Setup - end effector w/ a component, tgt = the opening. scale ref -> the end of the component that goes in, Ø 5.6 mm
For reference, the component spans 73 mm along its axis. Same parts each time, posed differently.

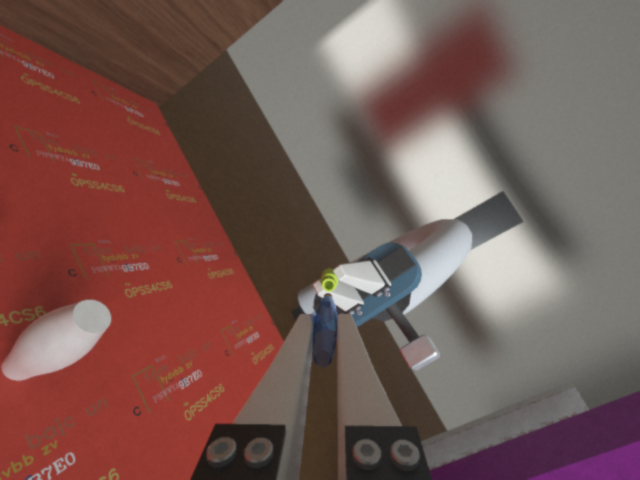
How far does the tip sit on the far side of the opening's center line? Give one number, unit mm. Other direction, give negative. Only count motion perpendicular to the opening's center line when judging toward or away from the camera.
0
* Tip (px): [327, 297]
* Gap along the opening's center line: 25 mm

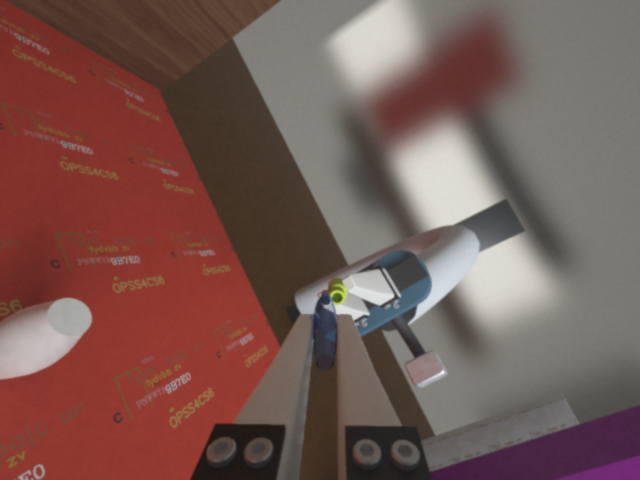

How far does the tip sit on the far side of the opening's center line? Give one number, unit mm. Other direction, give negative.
-2
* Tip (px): [326, 293]
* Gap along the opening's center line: 1 mm
